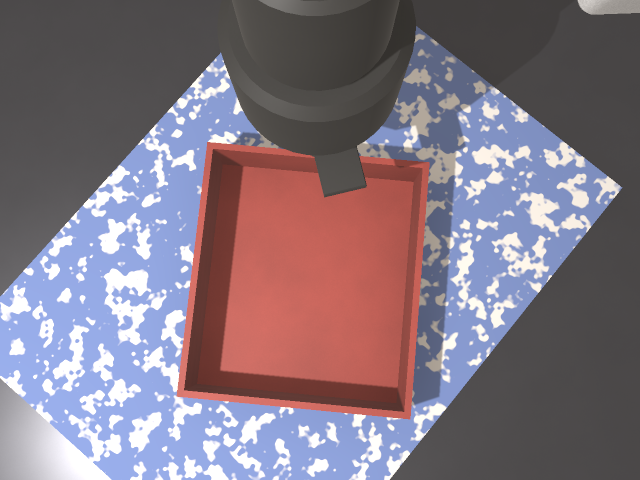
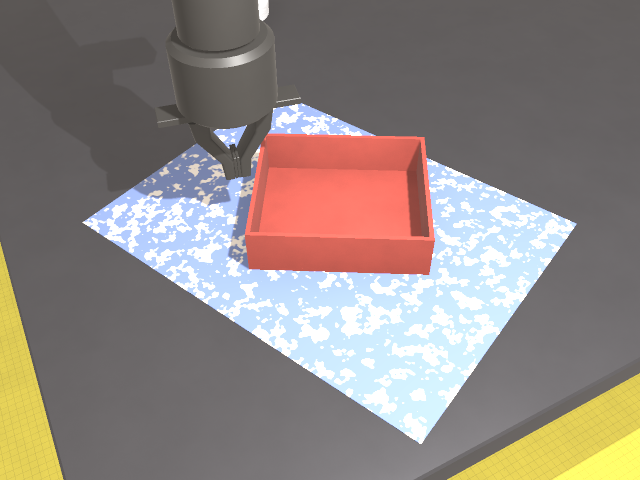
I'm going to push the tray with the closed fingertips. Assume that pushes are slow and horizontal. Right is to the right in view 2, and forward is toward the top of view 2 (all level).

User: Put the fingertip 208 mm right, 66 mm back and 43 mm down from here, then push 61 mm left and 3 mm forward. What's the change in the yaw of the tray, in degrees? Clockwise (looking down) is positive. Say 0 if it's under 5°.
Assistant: 15
